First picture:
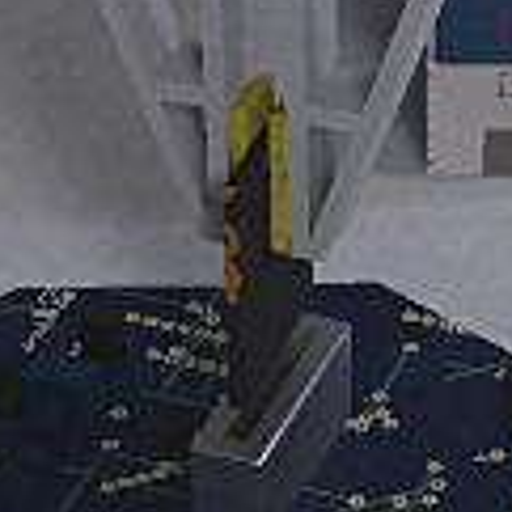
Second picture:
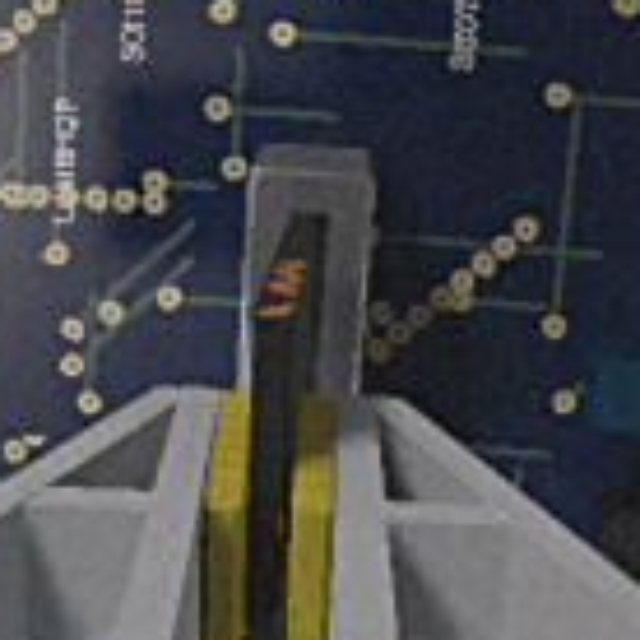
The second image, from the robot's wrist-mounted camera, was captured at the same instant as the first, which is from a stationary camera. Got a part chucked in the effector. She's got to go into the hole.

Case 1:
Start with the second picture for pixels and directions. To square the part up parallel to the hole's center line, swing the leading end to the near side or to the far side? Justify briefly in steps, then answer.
If it were straight, the part would be seen about 16° from end-on
It's seen about 14° from end-on
Its tail end leans 16 - 14 = 2° to the near side, so its leading end points to the far side
Answer: Near side

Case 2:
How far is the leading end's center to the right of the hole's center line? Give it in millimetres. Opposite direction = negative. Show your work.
Leading end at (293, 383), hole at (298, 370)
Gap along the axis ≈ 4.9 mm
Pushed straight in, it lands at (295, 366)
Its miss has a component of 3.5 px left
Scale that way ≈ 12.89 px/mm
Offset = 3.5 / 12.89 = 0.3 mm
Answer: -0.3

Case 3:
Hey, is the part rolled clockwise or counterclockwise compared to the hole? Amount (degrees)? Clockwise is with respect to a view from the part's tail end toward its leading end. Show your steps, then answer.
Across its leading end, its midline runs from (279, 383) to (307, 384)
Matched to the hole, that would run from (279, 382) to (307, 385)
So it's rolled about 1° counterclockwise
Answer: 1 degree counterclockwise
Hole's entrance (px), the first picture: (272, 382)
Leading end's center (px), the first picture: (272, 351)
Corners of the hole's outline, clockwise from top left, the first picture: (297, 325), (320, 330), (245, 442), (222, 437)
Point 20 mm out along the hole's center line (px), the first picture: (269, 245)
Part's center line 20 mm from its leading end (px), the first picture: (269, 216)
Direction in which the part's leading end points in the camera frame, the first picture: [-0.03, 0.72, 0.69]
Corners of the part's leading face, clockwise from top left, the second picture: (286, 224), (314, 225), (300, 536), (273, 534)
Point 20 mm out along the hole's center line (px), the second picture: (289, 453)
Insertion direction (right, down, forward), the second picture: [0.05, -0.36, 0.93]
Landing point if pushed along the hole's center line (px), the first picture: (273, 384)
